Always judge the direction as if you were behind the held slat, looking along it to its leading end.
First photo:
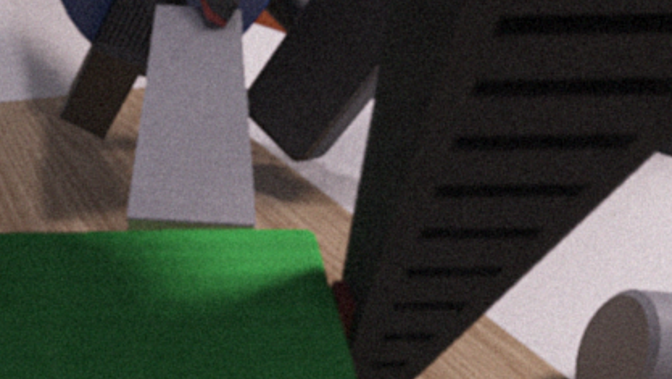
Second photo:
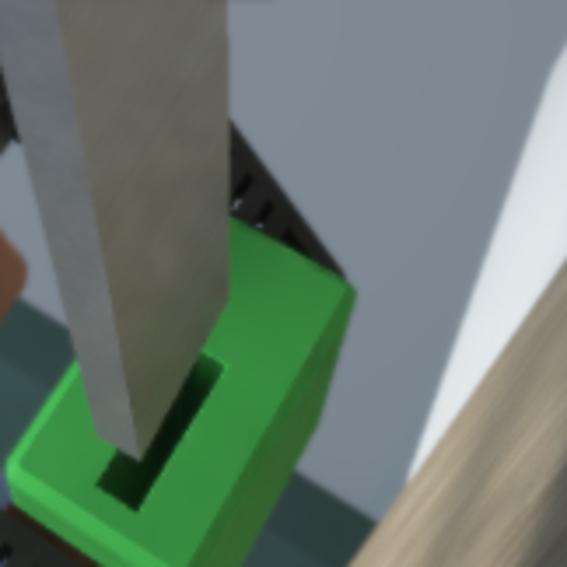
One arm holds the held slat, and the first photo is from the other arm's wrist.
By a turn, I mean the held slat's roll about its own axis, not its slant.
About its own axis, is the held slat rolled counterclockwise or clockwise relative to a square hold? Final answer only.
Clockwise
